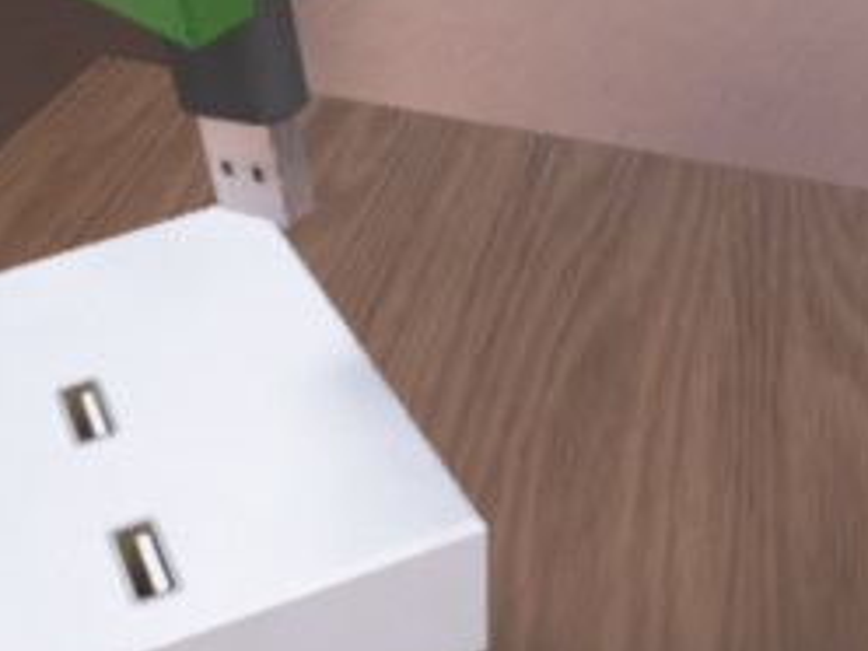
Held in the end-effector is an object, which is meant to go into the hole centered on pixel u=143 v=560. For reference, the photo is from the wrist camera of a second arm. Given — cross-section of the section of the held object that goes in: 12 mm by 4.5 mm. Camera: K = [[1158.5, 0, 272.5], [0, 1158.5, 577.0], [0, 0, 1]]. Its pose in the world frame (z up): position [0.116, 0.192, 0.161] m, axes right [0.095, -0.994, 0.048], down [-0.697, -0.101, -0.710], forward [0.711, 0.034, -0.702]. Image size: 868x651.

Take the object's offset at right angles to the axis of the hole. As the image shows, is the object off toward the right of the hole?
Yes
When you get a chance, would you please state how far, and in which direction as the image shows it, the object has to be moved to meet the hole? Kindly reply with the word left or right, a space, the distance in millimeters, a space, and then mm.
left 23.3 mm
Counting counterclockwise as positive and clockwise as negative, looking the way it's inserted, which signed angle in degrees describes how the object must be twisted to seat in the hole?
-26°
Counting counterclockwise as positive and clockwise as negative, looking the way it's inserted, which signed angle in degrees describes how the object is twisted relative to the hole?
26°
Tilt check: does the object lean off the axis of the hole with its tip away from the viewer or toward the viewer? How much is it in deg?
Toward, 8°
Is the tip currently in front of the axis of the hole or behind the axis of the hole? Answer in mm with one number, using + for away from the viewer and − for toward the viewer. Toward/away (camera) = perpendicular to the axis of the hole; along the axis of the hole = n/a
+24.9
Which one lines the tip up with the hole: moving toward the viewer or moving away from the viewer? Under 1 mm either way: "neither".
Toward
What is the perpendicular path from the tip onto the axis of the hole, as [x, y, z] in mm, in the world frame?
[-30.0, 15.3, -5.2]
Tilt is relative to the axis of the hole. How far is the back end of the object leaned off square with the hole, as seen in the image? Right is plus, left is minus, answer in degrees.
-3°
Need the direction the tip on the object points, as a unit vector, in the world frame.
[-0.04, -0.26, -0.96]
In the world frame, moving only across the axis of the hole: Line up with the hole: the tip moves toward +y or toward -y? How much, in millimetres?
+y, 15.3 mm
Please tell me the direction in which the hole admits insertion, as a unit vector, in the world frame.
[0.08, -0.17, -0.98]
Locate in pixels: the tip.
[267, 210]
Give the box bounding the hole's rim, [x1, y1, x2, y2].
[112, 520, 177, 602]
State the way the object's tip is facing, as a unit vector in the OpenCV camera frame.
[0.21, 0.74, 0.64]
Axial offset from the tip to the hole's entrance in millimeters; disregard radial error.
27.0 mm
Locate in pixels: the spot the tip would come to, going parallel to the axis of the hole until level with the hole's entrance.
[294, 390]
